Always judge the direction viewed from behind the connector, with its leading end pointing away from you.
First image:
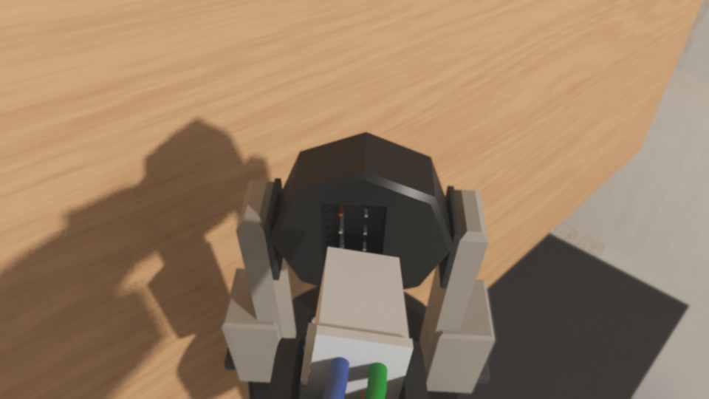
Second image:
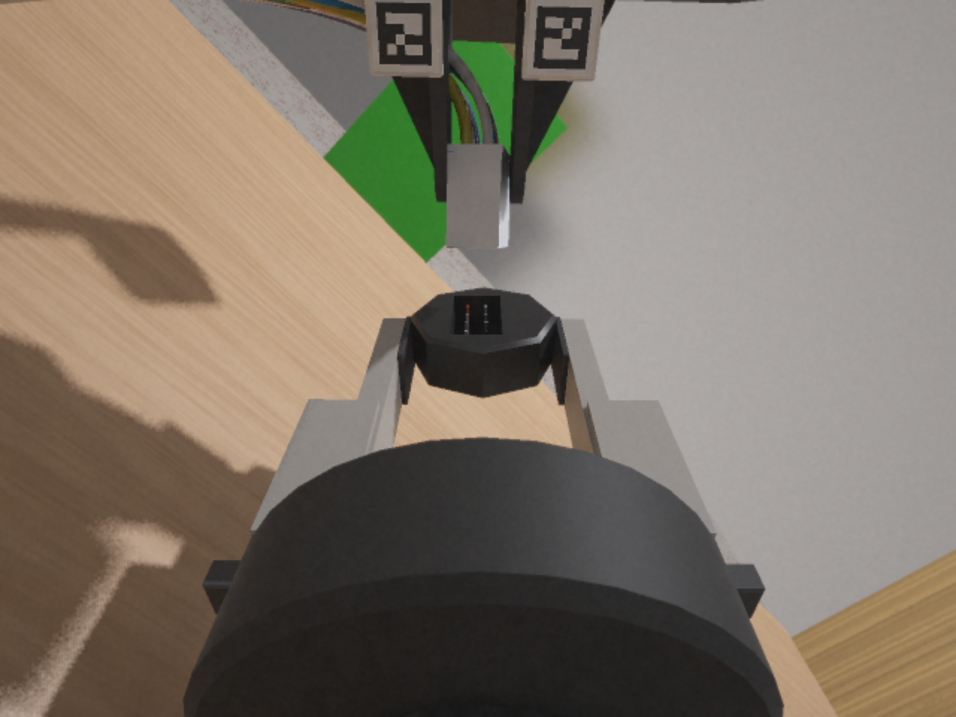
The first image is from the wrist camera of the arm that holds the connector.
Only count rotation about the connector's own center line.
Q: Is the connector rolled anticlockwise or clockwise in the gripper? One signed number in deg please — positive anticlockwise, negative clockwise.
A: -8
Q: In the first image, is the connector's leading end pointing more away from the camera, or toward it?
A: Away
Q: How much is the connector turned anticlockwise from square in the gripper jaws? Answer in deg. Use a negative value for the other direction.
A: -8
